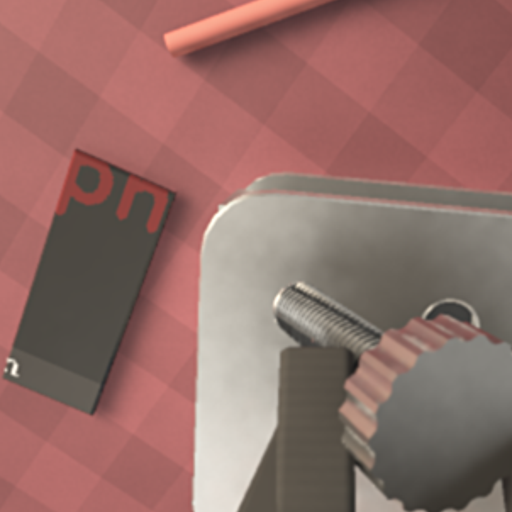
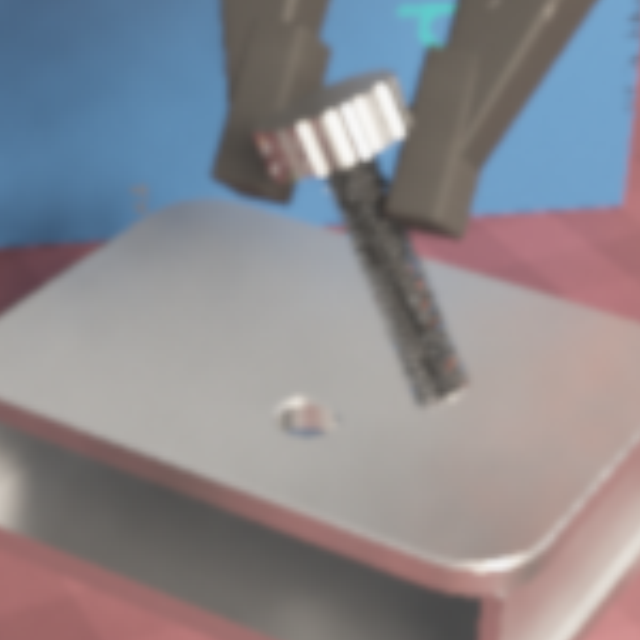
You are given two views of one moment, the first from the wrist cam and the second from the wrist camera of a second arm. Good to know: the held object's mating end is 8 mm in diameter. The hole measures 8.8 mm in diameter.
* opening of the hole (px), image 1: [449, 327]
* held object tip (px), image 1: [297, 307]
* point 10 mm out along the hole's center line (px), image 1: [456, 347]
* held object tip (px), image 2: [443, 393]
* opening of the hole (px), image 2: [306, 417]
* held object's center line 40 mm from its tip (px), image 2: [329, 117]
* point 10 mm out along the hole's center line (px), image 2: [307, 358]
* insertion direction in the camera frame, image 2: [0.01, 0.81, 0.58]
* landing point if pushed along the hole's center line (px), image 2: [437, 490]
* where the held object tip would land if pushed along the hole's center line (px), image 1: [305, 280]

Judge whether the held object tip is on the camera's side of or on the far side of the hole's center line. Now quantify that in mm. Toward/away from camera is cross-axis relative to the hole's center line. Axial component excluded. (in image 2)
camera's side, 17.1 mm

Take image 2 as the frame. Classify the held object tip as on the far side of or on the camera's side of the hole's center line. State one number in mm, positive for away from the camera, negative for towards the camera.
-17.1

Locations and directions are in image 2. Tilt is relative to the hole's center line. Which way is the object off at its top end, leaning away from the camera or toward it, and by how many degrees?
Away from the camera, 13°

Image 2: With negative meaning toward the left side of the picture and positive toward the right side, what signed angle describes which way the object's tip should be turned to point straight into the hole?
-24°

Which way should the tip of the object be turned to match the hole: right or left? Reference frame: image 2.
Left

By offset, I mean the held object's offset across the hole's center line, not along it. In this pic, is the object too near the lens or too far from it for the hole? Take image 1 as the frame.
Too near

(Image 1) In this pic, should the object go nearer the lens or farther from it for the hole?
Farther
